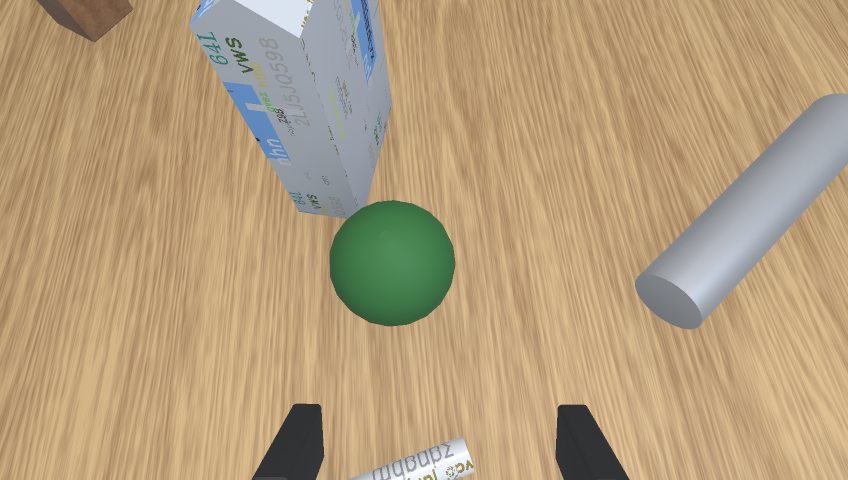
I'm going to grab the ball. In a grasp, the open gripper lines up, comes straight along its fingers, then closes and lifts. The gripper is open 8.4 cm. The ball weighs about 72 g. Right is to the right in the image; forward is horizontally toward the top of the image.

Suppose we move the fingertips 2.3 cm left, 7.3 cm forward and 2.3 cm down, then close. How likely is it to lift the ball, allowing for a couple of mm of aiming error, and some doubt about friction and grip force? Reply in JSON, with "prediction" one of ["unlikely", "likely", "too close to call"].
{"prediction": "likely"}

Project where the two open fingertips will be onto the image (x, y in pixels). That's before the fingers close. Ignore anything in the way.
[298, 267] and [476, 266]

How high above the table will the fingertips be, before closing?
3.9 cm
